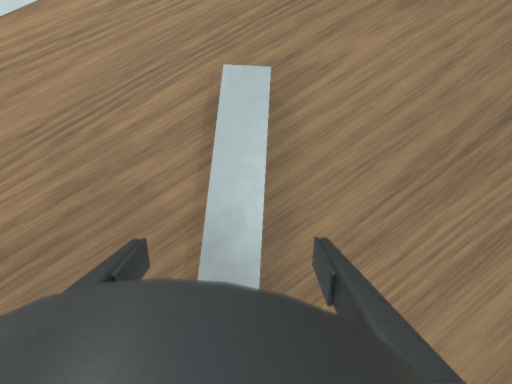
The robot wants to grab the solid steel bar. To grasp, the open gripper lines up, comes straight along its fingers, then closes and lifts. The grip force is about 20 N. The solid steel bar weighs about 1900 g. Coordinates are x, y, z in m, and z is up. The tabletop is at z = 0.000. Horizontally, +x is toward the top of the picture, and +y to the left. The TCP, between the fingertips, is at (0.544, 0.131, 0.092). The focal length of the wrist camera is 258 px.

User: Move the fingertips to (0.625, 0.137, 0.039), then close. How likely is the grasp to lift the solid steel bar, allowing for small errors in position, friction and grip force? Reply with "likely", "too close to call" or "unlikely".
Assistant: unlikely
